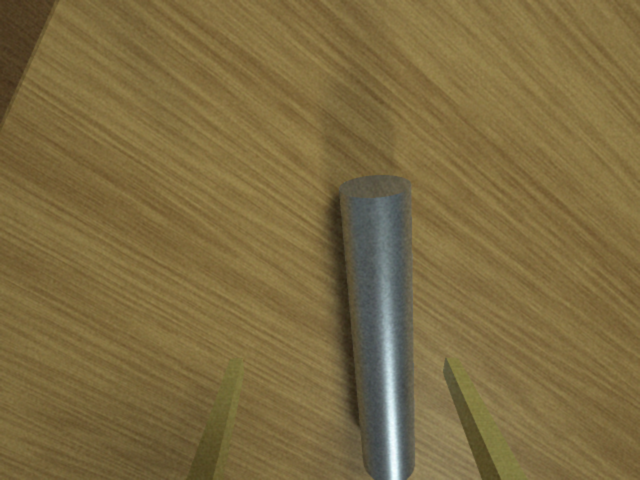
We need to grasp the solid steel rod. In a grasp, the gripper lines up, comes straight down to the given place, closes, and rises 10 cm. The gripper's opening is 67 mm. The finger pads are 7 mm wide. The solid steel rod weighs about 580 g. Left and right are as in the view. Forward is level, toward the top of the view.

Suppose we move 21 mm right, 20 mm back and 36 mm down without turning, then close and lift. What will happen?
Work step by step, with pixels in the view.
Open fingertips: [308, 344] and [464, 343]
Their height above the table: 12 mm
Way in: clear.
The fingers overlap it by 14 mm from their tips.
Width at the pads: 26 mm
Once gripped, the pads press on it about 5° from head-on.
Weight: about 580 g
Center of mass: [382, 345], 0 mm horizontally from the middle of where it's gripped
The pads can hold that.
Answer: It's held firmly, and lifts cleanly.
